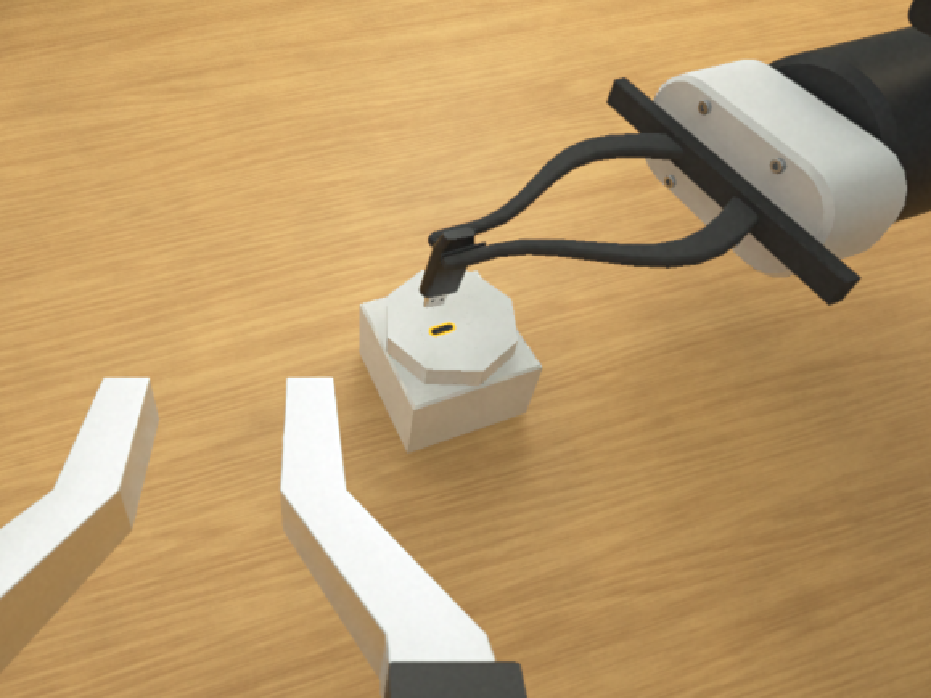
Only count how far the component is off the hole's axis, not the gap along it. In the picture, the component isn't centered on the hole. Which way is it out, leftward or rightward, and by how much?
Leftward, 4.4 mm
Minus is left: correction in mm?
4.4 mm
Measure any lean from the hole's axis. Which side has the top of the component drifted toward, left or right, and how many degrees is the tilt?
Right, 8°
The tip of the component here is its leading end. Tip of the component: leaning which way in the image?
Left
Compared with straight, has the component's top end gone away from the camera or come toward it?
Away
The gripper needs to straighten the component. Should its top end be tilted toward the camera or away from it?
toward
